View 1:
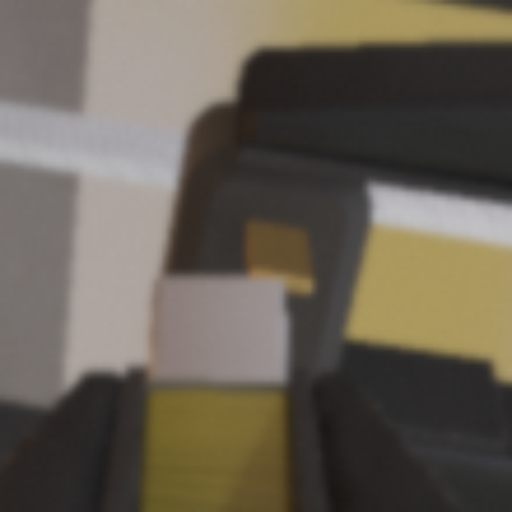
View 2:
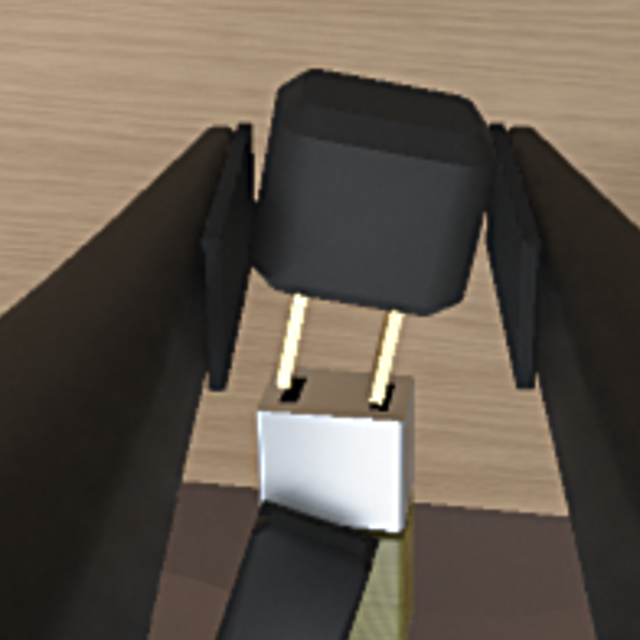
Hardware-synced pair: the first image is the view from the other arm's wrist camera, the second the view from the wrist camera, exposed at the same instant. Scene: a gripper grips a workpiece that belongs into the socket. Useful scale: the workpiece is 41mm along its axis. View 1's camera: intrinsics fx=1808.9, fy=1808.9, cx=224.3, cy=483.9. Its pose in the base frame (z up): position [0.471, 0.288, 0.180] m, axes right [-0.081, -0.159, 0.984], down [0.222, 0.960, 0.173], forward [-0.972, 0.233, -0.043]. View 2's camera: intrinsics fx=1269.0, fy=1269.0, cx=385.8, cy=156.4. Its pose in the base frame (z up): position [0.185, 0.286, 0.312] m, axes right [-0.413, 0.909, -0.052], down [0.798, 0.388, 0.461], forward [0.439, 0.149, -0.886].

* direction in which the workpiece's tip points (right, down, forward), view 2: [-0.20, 0.92, 0.35]
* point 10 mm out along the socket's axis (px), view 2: [336, 329]
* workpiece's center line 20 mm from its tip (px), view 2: [357, 253]
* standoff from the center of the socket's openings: 4 mm
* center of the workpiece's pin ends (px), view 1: [268, 340]
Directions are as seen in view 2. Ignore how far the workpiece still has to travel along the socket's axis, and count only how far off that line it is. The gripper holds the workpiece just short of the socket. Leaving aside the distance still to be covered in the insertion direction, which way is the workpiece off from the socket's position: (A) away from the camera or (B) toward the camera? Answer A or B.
B
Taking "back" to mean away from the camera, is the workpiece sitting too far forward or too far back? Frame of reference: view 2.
too far forward
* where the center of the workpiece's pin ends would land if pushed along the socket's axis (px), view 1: [269, 365]
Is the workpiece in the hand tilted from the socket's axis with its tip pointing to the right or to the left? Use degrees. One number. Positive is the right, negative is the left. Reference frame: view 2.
-11
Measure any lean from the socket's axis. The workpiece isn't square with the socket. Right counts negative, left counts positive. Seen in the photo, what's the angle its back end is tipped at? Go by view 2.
-11°
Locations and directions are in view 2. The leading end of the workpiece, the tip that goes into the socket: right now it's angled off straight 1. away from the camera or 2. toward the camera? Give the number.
1
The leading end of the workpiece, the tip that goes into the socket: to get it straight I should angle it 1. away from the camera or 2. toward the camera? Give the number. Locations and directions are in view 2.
2
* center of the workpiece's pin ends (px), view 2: [329, 384]
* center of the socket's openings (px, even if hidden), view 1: [217, 365]
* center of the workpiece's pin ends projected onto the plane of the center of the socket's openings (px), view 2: [329, 412]
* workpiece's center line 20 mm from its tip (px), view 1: [263, 272]
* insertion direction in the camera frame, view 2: [0.00, 0.94, 0.34]
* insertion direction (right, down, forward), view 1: [-0.01, 0.62, -0.78]
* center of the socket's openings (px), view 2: [337, 393]
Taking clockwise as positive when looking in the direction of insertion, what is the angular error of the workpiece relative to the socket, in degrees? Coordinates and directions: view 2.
-10°
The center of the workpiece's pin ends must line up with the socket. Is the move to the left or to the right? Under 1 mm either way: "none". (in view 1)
left
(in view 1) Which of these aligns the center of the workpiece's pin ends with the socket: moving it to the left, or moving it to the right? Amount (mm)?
left, 5 mm
